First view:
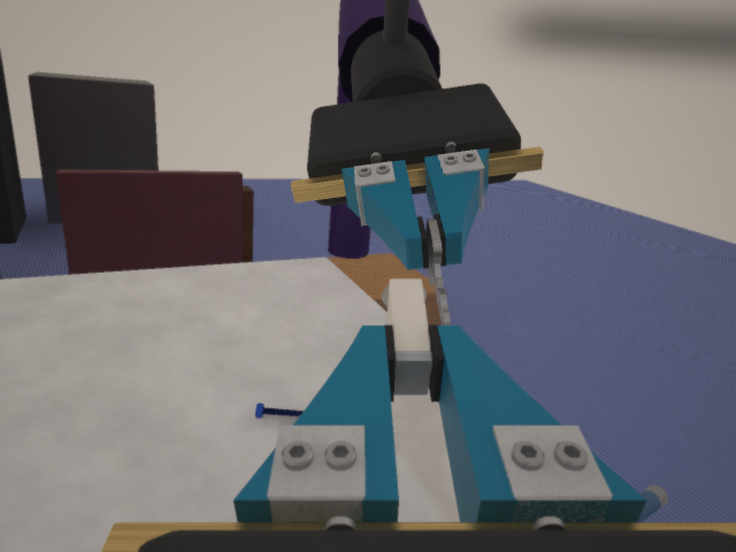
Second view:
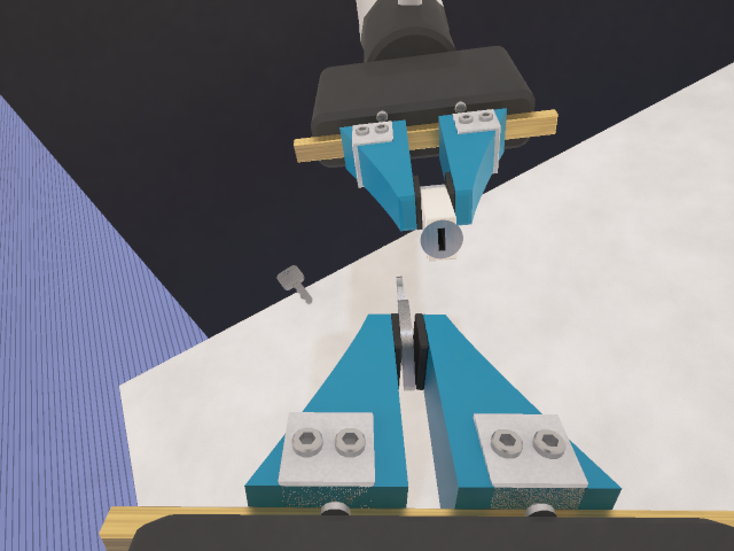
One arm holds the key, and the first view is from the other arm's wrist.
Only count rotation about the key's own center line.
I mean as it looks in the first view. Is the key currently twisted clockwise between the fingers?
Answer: Yes
